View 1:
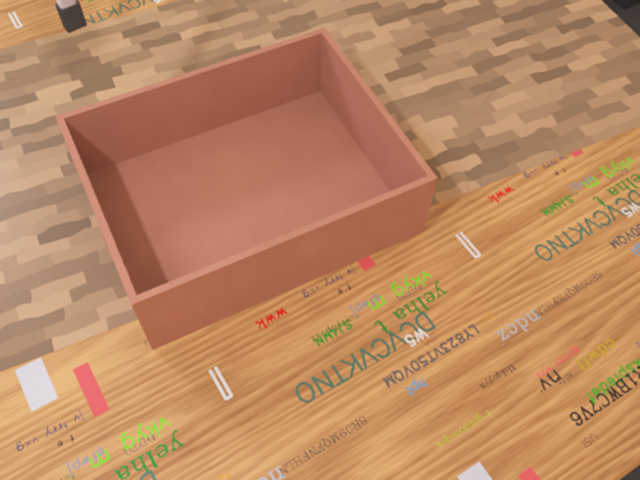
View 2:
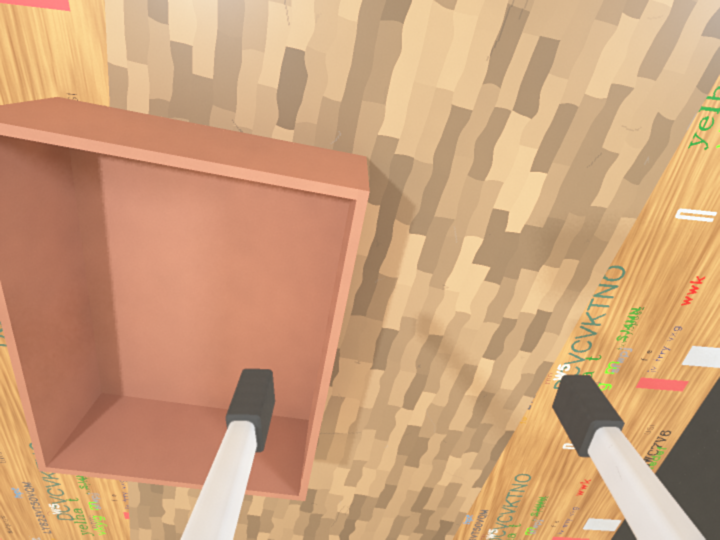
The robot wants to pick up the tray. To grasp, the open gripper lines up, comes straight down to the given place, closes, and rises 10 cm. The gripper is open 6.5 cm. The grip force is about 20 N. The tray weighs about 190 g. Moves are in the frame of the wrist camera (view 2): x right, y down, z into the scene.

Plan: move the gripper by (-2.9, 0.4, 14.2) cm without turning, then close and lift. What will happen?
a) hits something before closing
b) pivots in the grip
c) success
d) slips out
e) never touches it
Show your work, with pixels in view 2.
Open fingertips: (275, 323) and (388, 325)
Their height above the table: 0.8 cm
Way in: clear.
The fingers overlap it by 4.9 cm from their tips.
Width at the pads: 0.4 cm
Once gripped, the pads press on it head-on.
Weight: about 190 g
Center of mass: (200, 311), 6.9 cm horizontally from the middle of where it's gripped
The pads can hold that.
Answer: c

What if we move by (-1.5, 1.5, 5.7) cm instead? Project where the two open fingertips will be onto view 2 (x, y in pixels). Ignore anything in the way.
(264, 384) and (440, 387)

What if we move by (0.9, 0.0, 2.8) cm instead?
(323, 359) and (540, 363)

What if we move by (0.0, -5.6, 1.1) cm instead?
(283, 154) and (535, 161)

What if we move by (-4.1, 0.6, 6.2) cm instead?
(201, 354) and (372, 357)

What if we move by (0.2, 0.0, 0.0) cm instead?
(285, 385) and (566, 390)

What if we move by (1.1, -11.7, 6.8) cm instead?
(337, 39) and (501, 44)
